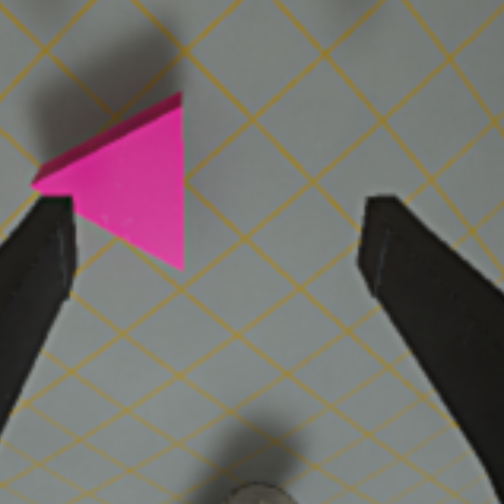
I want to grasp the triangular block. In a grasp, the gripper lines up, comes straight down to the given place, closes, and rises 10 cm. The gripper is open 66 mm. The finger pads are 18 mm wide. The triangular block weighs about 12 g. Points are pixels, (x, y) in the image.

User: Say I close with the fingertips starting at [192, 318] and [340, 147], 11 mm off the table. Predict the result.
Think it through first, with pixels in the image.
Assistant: Way in: clear.
Between the pads: nothing. They close 4 mm to the side of it.
Answer: The fingers miss it, and close on air.
